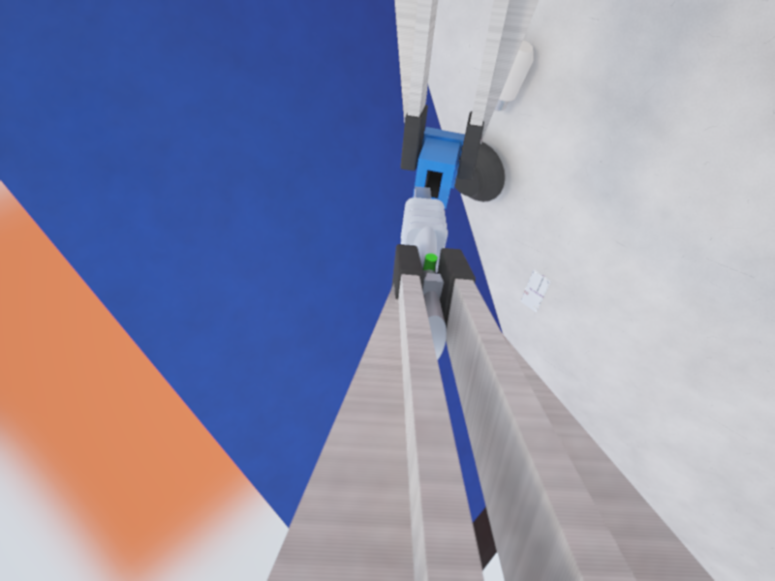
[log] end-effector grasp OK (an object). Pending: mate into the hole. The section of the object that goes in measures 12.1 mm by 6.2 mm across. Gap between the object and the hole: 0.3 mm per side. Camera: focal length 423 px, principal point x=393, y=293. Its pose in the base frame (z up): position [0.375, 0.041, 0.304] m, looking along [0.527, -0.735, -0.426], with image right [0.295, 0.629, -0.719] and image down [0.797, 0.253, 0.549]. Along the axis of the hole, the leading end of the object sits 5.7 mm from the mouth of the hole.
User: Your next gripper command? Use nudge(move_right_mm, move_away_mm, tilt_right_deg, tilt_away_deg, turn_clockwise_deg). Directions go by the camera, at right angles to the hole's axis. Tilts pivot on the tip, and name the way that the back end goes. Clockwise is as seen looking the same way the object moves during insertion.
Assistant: nudge(3.5, -4.4, -10, 4, 0)
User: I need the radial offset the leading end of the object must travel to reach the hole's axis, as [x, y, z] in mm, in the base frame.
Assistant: [-2.0, 4.4, -2.8]
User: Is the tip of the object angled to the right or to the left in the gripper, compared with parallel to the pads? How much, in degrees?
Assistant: right, 1 deg
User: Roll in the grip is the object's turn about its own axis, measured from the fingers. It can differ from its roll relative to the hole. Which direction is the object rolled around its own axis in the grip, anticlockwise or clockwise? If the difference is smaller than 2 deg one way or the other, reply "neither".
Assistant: neither
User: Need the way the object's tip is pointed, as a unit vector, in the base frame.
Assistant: [-0.12, -0.71, -0.70]
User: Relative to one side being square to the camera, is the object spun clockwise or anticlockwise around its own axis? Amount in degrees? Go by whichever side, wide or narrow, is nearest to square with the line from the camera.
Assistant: clockwise, 11 deg
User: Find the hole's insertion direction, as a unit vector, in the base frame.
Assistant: [-0.10, -0.56, -0.82]
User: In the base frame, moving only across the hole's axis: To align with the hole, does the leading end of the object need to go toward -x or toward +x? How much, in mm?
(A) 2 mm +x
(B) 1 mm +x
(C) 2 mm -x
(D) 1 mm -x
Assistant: C
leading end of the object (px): x=420, y=197
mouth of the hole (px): x=432, y=184
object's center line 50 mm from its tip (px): x=424, y=269
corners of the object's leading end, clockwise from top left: x=416, y=186, x=427, y=187, x=424, y=207, x=413, y=206
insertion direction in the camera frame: [0.21, -0.67, 0.71]
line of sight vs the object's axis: 29 deg
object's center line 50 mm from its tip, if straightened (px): x=396, y=271
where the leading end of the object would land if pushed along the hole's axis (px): x=422, y=190
